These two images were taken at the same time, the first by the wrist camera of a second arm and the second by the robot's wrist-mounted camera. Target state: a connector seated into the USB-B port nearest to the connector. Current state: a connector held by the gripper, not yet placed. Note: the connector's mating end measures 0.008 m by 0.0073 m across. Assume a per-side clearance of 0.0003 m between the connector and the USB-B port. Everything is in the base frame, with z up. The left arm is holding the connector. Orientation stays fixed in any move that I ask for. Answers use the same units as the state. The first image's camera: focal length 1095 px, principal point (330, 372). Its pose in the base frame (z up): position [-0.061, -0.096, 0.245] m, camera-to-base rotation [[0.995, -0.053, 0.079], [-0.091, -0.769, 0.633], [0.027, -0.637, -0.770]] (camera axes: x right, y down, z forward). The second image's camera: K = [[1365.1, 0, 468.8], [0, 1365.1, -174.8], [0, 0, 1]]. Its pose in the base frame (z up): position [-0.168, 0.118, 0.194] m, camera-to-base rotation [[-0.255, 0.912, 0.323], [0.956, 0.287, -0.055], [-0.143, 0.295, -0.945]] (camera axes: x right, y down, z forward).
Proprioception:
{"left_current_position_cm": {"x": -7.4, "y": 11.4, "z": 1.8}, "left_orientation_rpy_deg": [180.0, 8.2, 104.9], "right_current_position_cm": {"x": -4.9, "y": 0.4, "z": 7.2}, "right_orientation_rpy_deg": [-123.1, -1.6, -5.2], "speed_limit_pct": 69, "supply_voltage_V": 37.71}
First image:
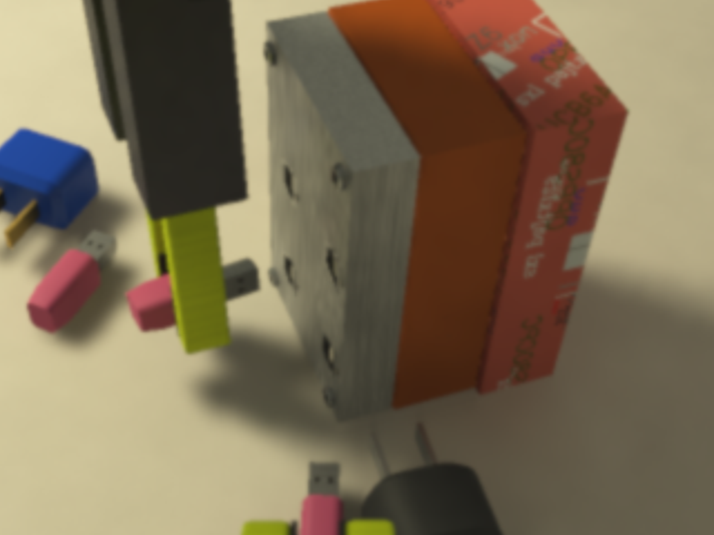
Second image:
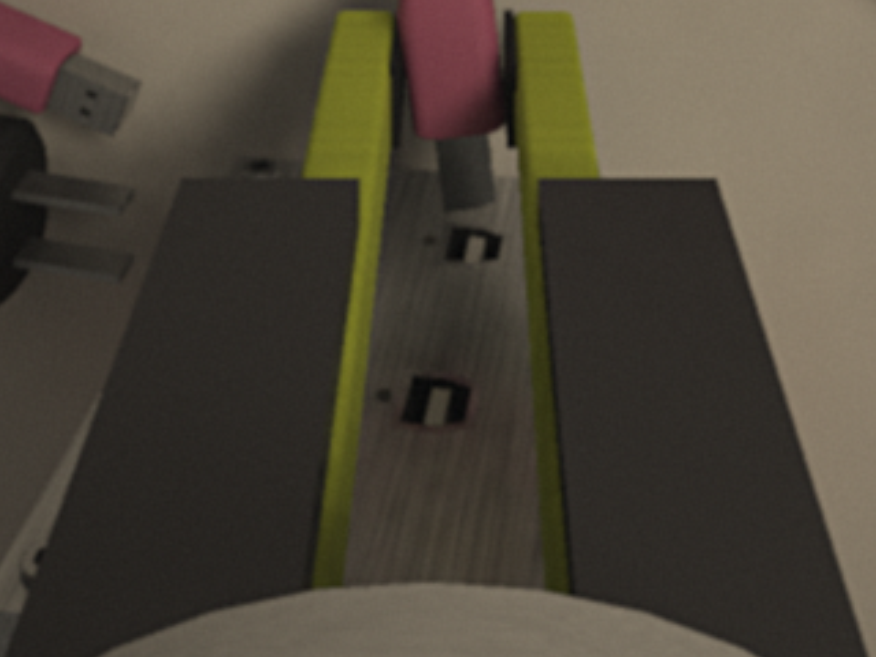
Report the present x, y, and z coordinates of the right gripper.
{"x": -4.9, "y": 0.4, "z": 7.2}
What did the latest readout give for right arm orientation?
[-123.1, -1.6, -5.2]
